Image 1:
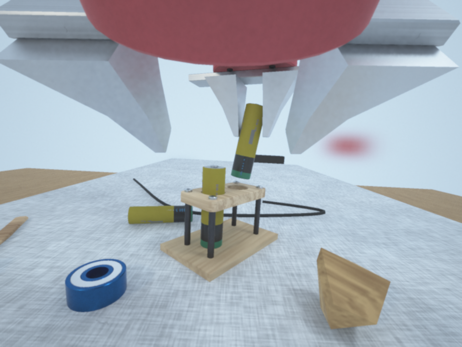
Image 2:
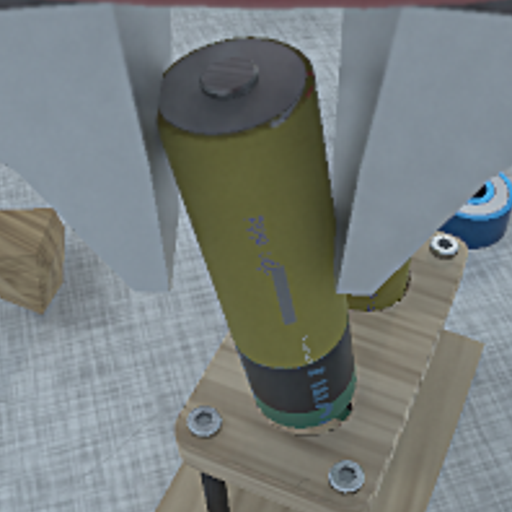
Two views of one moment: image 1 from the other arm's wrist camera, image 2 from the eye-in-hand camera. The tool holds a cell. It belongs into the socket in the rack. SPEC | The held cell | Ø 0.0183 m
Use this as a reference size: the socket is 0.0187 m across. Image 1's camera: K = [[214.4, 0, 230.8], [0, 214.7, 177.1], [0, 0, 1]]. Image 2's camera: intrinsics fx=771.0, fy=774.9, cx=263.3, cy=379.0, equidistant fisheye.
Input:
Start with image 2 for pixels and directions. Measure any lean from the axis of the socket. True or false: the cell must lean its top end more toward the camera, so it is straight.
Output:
False
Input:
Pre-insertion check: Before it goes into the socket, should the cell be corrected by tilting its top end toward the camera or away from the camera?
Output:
Its top end should be tilted 4.4° away from the camera.
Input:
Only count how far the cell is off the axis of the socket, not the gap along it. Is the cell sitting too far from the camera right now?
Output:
No
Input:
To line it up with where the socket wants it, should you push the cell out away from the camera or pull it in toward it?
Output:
Push out
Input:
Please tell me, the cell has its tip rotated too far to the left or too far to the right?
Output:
Too far to the right.
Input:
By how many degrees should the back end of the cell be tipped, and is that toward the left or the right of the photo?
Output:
8.2°, toward the right.
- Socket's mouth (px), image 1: (237, 187)
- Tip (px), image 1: (240, 177)
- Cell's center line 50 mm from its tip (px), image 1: (252, 123)
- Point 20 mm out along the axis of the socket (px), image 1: (238, 165)
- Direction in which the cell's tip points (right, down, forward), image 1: [-0.21, 0.97, 0.14]
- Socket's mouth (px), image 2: (306, 389)
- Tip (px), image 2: (304, 382)
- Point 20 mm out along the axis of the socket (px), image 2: (310, 322)
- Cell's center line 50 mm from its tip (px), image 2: (254, 178)
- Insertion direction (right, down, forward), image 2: [0.02, 0.56, 0.83]
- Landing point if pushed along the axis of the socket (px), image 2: (302, 409)
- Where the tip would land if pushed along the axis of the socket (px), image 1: (239, 186)
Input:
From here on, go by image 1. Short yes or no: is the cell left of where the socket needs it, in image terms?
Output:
No
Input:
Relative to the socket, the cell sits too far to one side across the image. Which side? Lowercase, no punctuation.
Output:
right
